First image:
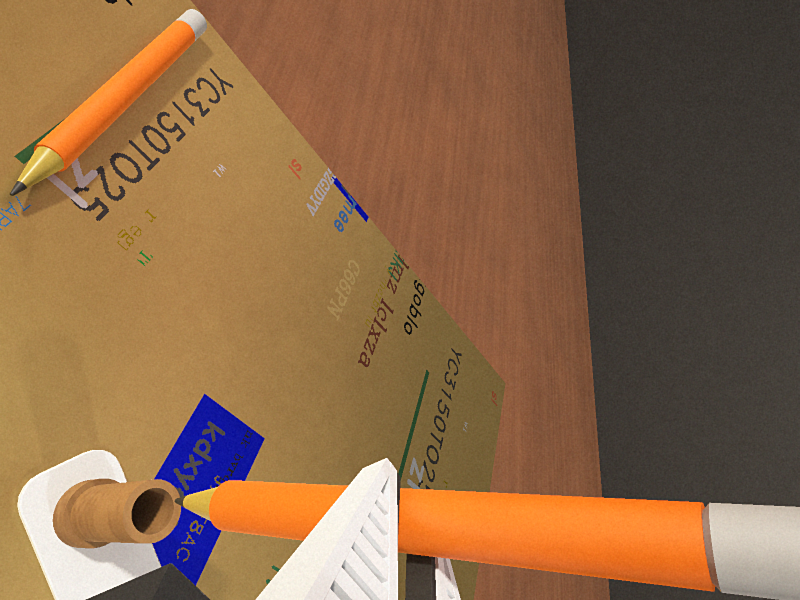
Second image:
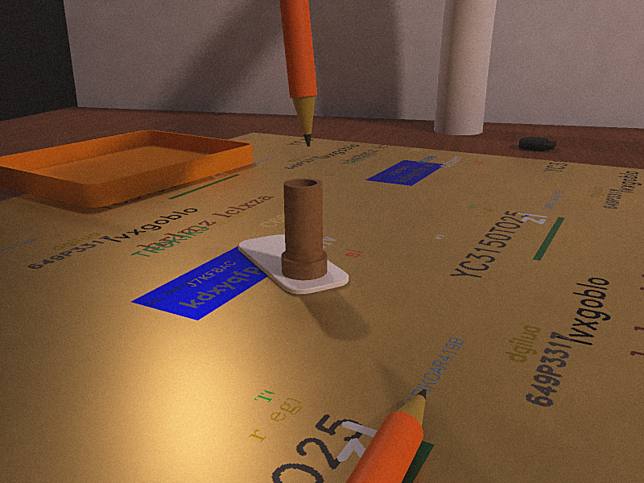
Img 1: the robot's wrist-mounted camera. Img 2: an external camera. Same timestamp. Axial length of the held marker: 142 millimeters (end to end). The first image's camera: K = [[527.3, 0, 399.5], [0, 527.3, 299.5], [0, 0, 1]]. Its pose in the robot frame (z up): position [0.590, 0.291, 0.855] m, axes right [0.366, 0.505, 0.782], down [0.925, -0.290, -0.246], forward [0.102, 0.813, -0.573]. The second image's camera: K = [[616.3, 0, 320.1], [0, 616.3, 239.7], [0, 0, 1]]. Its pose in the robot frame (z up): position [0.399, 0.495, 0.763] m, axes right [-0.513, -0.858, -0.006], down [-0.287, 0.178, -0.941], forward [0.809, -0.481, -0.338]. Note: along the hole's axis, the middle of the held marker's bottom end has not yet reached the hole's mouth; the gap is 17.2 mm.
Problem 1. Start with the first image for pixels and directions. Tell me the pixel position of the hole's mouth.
(153, 510)

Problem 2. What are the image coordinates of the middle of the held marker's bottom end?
(176, 500)

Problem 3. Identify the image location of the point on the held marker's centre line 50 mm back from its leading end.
(312, 512)

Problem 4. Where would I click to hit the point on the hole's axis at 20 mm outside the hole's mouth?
(190, 509)

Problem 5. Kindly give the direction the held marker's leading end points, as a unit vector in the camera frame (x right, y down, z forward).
[-0.84, 0.15, 0.53]

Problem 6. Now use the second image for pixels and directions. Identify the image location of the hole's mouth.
(303, 182)

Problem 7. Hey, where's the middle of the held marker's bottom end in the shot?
(308, 146)

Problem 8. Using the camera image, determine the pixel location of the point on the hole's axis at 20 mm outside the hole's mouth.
(302, 139)

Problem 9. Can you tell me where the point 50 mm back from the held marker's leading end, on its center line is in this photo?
(296, 27)

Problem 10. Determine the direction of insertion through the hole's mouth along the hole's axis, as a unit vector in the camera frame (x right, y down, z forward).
[0.01, 0.94, 0.34]

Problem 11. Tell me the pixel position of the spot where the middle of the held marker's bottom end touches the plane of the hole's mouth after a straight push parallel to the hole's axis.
(309, 184)

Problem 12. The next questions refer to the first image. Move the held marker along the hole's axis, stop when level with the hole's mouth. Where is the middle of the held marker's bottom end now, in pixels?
(144, 502)

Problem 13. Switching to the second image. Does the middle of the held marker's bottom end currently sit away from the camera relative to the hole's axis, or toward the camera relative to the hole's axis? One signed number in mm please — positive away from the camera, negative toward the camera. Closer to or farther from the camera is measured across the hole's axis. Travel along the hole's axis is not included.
-2.6

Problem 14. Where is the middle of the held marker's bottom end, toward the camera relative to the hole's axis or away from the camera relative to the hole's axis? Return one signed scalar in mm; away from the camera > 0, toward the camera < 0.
-2.6

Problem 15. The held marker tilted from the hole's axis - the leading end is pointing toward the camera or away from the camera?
Toward

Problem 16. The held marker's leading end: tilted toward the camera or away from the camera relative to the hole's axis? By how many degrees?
Toward, 5°

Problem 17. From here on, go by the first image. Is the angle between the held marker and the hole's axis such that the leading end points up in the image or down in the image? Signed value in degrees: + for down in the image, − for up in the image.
-4

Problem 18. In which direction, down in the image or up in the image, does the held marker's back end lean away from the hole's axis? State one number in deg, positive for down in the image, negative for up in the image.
4
